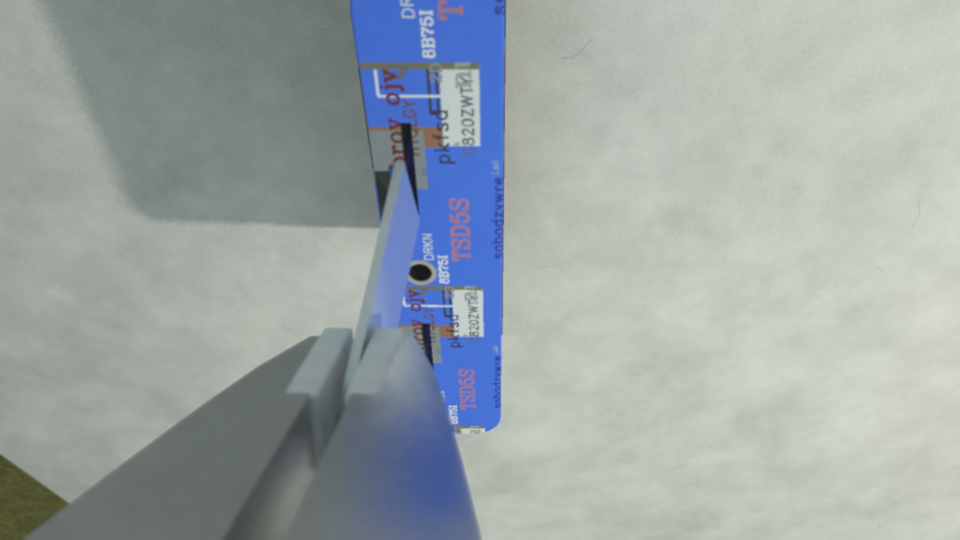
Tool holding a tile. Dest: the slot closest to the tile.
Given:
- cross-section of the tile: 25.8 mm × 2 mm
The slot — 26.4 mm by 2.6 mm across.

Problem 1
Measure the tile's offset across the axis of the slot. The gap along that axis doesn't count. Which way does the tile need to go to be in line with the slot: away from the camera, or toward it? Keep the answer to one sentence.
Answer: It needs to go away from the camera.

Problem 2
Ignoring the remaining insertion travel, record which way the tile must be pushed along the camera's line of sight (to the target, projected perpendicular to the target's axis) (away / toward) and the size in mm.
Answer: Away, 0.8 mm

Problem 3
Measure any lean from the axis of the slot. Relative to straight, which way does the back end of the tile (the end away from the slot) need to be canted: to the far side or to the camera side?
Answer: Camera side

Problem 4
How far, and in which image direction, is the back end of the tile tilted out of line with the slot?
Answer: 2° to the left
